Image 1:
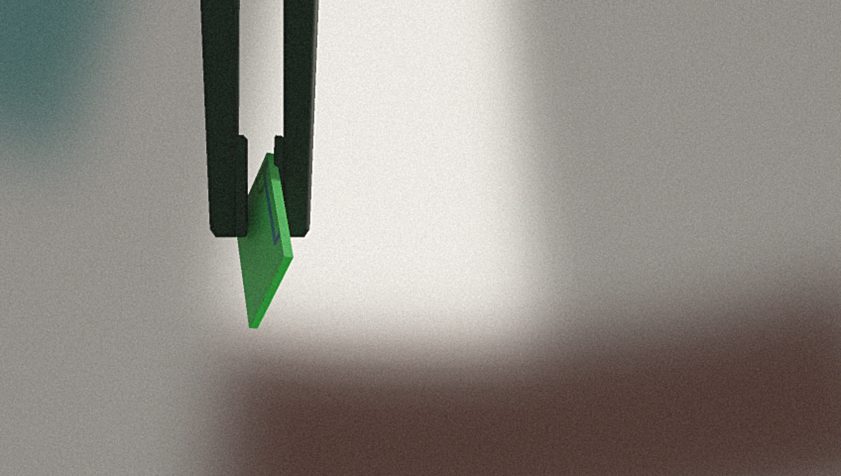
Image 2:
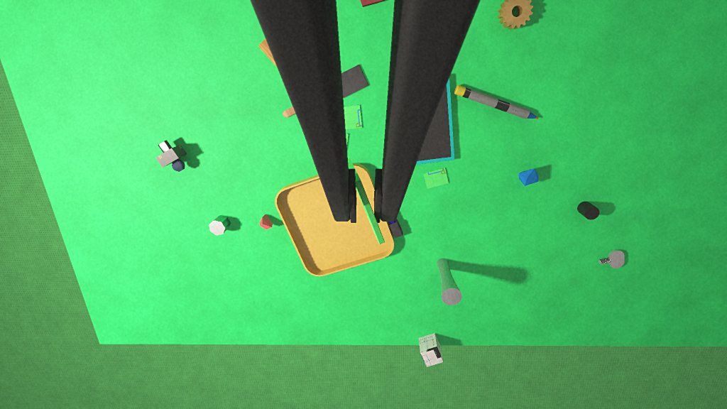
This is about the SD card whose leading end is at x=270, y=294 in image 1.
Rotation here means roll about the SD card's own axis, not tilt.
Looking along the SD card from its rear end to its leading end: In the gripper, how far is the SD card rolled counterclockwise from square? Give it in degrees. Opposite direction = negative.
20
